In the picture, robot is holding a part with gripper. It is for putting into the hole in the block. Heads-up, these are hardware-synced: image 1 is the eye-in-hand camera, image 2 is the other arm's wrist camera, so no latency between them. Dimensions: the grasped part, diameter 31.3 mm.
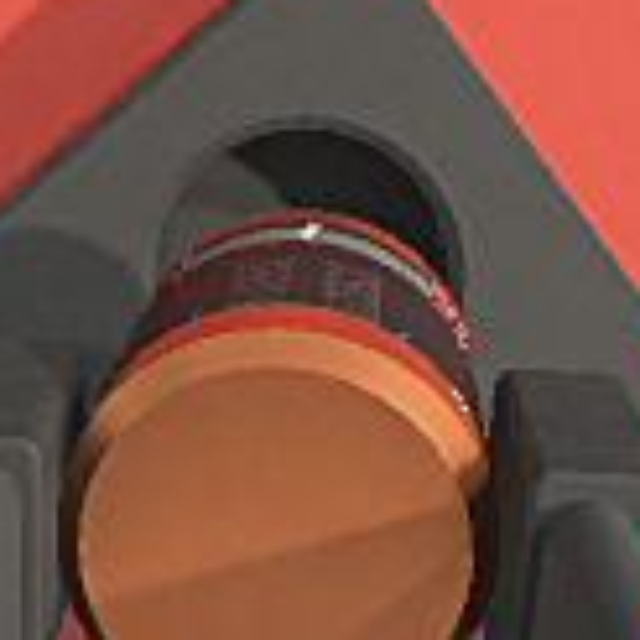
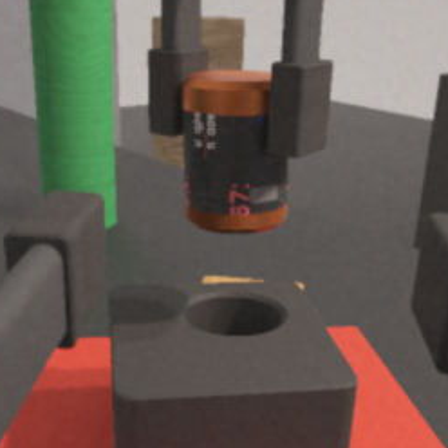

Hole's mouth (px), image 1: [300, 284]
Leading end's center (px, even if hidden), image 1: [299, 376]
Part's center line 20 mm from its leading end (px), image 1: [289, 448]
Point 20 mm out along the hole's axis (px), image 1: [299, 331]
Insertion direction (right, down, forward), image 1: [0.05, -0.42, 0.91]
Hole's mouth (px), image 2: [233, 312]
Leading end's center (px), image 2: [236, 220]
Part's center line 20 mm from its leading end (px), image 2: [236, 155]
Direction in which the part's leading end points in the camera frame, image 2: [0.00, 0.90, 0.43]
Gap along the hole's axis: 31.8 mm
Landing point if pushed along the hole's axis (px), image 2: [232, 313]
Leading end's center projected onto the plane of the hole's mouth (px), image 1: [301, 295]

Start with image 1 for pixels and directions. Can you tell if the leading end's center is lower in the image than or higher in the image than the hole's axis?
Lower

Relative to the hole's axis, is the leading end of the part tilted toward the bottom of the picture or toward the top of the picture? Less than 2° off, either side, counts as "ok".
ok

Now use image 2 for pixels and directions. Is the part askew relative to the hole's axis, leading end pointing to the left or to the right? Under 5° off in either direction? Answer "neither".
neither
